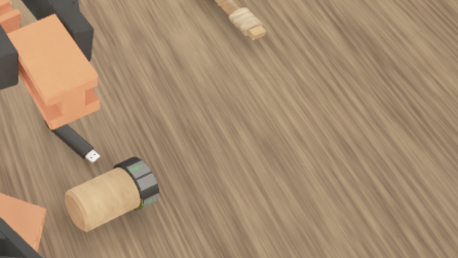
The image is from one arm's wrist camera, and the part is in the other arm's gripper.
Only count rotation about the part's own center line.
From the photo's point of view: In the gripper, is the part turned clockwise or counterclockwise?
counterclockwise
